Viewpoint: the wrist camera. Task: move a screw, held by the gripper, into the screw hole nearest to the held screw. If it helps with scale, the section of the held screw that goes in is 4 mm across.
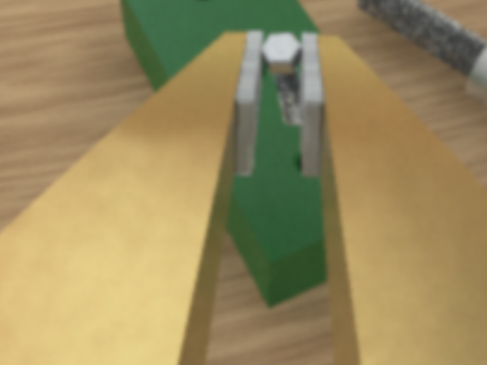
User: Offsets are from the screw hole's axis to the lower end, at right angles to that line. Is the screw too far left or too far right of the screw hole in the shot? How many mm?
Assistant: Left, 3 mm
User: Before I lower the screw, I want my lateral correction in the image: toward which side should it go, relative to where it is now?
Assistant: The right.
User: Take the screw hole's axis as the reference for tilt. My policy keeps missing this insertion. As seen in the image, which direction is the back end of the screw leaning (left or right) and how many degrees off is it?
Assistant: Left, 8 degrees
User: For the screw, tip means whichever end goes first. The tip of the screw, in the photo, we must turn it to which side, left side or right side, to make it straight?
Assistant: left
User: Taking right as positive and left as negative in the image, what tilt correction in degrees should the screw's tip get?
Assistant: -8°
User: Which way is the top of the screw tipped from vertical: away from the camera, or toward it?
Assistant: toward
